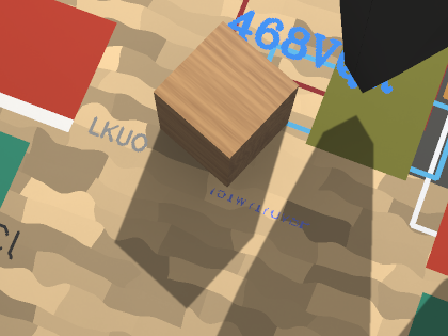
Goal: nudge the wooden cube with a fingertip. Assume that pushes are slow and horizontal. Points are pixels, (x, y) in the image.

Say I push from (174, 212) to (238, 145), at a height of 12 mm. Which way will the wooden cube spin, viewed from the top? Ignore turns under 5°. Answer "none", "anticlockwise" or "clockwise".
anticlockwise
